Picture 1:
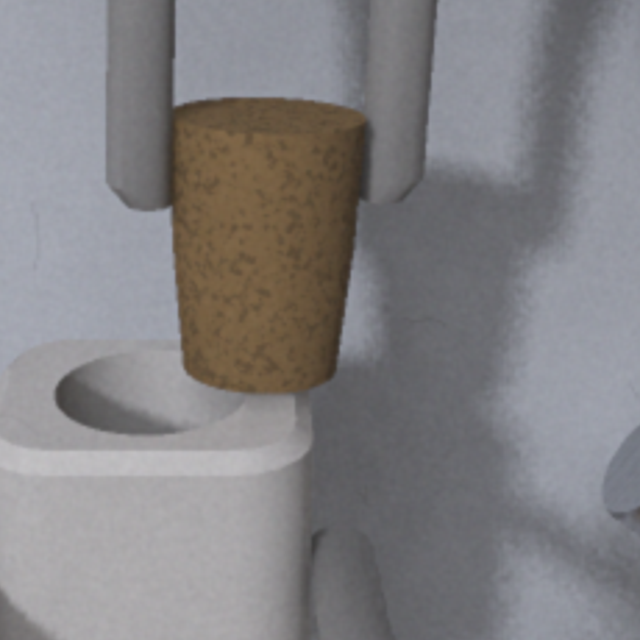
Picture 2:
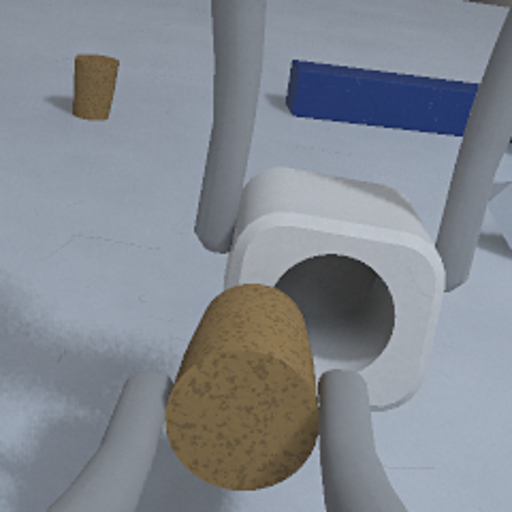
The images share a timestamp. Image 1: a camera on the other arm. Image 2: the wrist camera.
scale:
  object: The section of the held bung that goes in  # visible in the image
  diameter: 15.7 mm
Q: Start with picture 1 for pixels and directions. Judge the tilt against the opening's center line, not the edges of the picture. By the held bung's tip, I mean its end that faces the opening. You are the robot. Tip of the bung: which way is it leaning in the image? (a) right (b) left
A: b
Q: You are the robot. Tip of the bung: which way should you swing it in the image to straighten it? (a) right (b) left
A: a
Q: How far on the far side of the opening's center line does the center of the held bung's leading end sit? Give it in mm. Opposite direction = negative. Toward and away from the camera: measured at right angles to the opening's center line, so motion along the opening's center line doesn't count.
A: 3.4
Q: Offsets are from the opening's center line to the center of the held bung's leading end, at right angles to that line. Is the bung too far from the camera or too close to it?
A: Too far from the camera, by 3.4 mm.
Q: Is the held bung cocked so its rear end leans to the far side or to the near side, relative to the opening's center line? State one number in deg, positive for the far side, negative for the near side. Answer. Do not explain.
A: 4
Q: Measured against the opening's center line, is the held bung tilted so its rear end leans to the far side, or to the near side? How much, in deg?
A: far side, 4°
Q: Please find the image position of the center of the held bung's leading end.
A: (259, 365)
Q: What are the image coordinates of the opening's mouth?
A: (151, 390)
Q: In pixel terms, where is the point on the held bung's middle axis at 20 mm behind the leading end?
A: (266, 142)
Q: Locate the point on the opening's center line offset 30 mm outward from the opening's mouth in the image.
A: (143, 46)
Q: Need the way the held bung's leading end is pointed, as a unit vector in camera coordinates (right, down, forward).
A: [-0.03, 0.97, 0.25]
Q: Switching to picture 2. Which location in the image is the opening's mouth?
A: (330, 316)
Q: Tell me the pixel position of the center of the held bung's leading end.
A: (252, 333)
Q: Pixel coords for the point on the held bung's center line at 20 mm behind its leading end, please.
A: (243, 410)
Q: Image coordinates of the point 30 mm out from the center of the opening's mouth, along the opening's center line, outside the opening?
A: (347, 419)
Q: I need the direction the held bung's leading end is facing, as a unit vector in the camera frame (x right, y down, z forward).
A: [0.01, -0.23, 0.97]
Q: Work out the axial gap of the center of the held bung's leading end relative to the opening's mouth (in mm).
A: 0.6 mm
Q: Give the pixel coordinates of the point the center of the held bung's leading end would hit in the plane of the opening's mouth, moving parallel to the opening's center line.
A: (253, 331)
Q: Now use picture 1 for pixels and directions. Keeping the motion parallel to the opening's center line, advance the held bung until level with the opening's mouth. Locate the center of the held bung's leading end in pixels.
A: (259, 372)
